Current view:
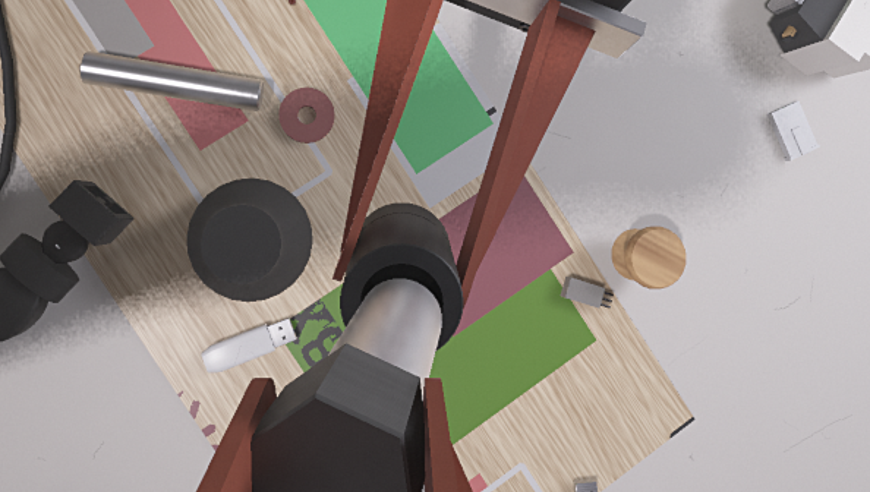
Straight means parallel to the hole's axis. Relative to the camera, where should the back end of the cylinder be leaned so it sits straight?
Away from the camera
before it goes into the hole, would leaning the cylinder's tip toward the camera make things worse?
no
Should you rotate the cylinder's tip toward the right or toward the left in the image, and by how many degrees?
Toward the left, 8°
